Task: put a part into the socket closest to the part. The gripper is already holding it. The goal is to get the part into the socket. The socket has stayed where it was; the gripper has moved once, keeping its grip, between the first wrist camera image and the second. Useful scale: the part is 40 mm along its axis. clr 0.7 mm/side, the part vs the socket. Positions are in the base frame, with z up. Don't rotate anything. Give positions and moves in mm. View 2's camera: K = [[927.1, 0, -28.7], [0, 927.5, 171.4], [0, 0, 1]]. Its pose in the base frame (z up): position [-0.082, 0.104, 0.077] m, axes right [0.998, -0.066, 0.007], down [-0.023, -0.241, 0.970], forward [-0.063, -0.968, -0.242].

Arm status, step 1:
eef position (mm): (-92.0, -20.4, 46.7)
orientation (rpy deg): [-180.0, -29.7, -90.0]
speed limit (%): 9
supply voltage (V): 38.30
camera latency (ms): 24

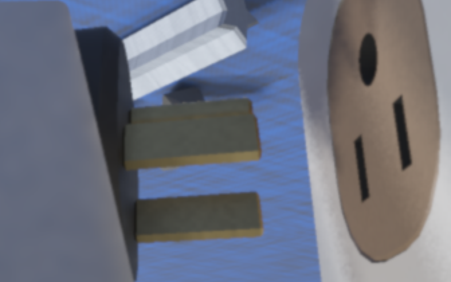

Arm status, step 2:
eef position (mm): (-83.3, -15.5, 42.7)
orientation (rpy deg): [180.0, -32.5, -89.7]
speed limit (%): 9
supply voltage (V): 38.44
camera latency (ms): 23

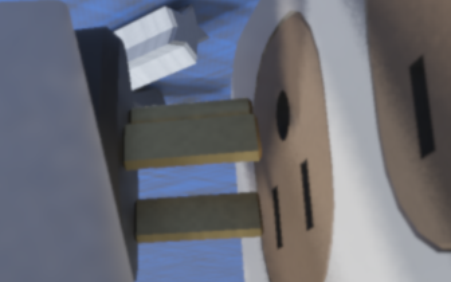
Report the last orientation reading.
[180.0, -32.5, -89.7]
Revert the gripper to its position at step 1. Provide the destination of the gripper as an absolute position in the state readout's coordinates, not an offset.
(-92.0, -20.4, 46.7)
